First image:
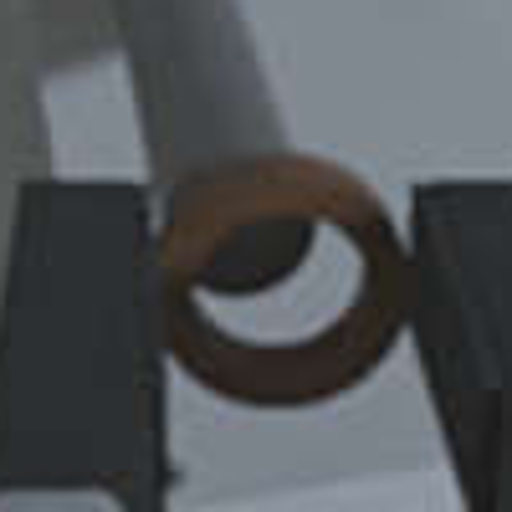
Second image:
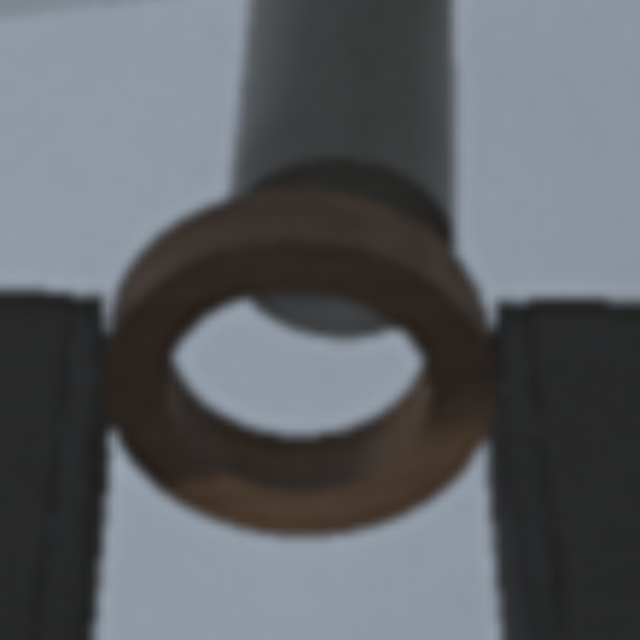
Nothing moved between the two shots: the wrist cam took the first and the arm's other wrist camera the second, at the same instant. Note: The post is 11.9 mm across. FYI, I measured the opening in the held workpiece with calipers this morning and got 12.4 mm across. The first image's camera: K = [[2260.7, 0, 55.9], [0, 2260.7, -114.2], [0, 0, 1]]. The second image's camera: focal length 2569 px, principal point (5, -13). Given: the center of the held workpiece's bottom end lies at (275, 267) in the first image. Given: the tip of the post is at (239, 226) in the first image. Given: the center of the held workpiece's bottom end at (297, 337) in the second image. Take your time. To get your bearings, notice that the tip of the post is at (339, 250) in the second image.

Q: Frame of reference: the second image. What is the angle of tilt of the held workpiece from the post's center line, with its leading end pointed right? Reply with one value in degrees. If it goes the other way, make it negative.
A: -2
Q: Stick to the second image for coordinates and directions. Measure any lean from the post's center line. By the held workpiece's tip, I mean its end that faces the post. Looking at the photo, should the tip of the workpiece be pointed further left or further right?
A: It should be pointed further right.
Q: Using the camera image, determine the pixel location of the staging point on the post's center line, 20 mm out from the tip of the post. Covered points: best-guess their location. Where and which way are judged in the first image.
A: (275, 350)
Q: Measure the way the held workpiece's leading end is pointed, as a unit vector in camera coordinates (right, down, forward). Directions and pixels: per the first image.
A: [0.00, -0.29, 0.96]
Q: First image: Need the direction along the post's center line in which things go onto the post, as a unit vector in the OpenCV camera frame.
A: [-0.04, -0.27, 0.96]
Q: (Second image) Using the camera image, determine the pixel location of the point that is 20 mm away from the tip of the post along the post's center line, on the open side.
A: (325, 534)
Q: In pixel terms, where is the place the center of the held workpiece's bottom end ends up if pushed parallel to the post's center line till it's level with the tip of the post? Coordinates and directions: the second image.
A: (303, 248)
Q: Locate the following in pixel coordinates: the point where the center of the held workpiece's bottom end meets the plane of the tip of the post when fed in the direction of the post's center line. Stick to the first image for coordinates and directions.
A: (263, 227)
